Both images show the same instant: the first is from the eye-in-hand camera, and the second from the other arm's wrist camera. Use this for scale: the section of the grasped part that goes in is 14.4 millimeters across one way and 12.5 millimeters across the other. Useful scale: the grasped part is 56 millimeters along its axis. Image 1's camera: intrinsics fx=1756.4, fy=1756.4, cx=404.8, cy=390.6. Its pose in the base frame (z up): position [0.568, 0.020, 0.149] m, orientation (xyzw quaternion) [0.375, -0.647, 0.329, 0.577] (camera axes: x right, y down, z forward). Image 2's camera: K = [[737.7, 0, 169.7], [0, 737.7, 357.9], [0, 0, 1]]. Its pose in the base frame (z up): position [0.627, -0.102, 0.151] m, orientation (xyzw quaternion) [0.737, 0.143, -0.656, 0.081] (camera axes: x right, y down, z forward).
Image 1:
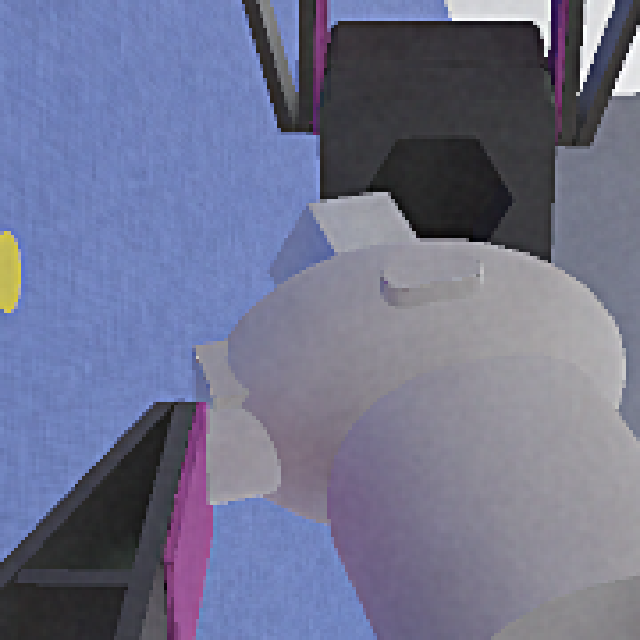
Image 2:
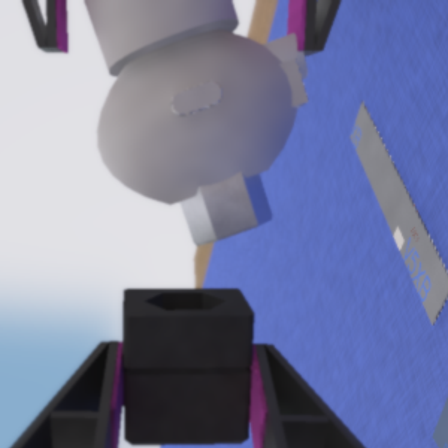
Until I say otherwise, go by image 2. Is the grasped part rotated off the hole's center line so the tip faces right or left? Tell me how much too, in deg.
20° right
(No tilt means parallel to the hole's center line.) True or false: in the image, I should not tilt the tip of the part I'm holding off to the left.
False
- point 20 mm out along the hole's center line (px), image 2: (186, 186)
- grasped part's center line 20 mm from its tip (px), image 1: (419, 384)
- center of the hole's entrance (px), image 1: (437, 200)
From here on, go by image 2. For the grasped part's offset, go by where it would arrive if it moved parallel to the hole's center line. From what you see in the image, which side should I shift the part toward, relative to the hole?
The left
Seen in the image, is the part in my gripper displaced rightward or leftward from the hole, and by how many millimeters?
Rightward, 8.3 mm
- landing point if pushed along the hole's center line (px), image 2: (231, 300)
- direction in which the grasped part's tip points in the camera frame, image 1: [-0.33, -0.58, 0.75]
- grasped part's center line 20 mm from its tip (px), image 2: (196, 119)
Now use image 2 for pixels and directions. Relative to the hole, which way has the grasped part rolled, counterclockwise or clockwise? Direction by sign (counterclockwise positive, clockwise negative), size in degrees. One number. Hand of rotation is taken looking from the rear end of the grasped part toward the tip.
-1
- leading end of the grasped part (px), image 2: (234, 233)
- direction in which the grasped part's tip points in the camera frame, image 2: [0.33, 0.92, 0.19]
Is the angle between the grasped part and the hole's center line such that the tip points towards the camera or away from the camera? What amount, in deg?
6° towards
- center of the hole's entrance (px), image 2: (185, 300)
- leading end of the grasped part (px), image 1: (344, 254)
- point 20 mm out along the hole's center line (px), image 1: (439, 296)
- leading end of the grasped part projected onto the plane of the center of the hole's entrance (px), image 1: (349, 199)
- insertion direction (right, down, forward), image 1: [0.01, -0.50, 0.87]
